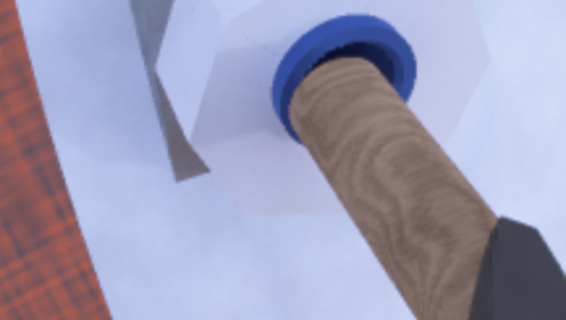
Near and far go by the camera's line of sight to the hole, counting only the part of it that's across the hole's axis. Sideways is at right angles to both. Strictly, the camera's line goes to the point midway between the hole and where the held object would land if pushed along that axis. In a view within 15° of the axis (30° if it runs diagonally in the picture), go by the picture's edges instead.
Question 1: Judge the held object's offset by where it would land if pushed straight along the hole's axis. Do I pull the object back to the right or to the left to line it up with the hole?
right
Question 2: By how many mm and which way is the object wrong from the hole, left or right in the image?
4.6 mm left
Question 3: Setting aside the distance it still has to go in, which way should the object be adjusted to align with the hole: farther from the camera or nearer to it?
Farther
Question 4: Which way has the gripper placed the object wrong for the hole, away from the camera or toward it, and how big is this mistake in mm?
Toward the camera, 5.1 mm.
